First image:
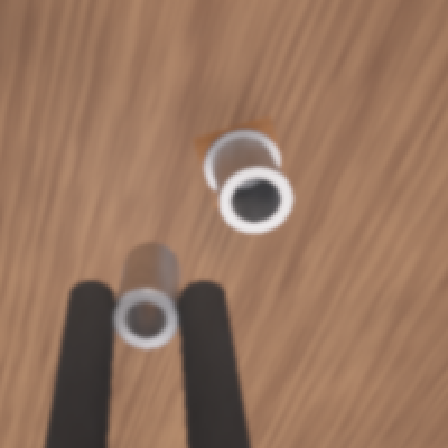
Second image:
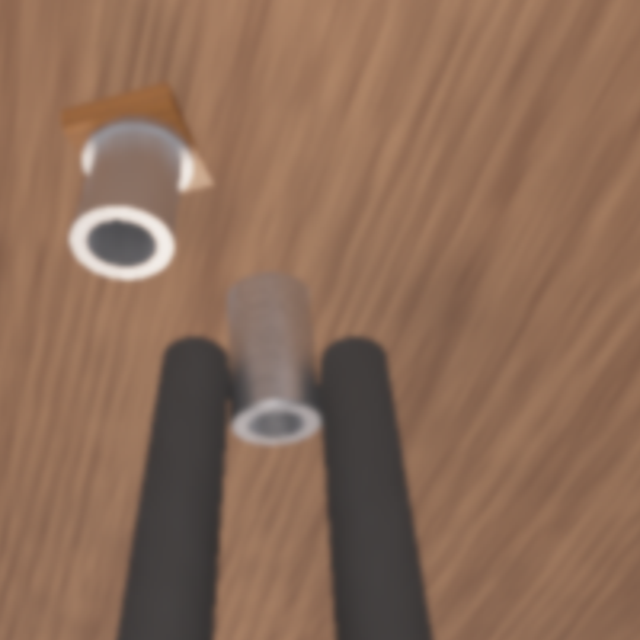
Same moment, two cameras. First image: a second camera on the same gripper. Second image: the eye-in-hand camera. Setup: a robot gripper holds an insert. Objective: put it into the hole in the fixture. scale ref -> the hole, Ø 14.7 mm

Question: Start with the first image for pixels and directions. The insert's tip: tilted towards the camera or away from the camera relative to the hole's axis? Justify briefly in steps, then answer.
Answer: If it were straight, the insert would be seen about 34° from end-on
It's seen about 28° from end-on
Its tail end leans 34 - 28 = 6° towards the camera, so its tip points away from the camera
Final answer: Away

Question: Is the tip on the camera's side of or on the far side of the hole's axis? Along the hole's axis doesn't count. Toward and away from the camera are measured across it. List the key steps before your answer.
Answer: The first image: tip at [151, 268], hole at [256, 200]
The second image: tip at [268, 296], hole at [121, 244]
Let g be the gap along the axis, d the offset away from the first image's camera, and s the offset to the right in the first image
s ≈ -30.6 mm
In the first image it looks 7.0 mm out along the axis: 0.49 g + 0.86 d + 0.17 s = 7.0
In the second image it looks 4.5 mm out along the axis: 0.74 g - 0.61 d + 0.29 s = 4.5
Solving: g = 20.3 mm, d = 2.6 mm
Final answer: Far side
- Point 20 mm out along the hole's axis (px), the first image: [270, 238]
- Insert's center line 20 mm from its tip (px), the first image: [146, 312]
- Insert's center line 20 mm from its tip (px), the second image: [275, 405]
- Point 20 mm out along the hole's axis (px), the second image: [105, 325]
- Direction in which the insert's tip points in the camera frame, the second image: [-0.06, -0.69, 0.72]
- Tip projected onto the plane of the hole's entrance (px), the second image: [268, 213]
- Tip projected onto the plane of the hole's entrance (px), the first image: [151, 227]
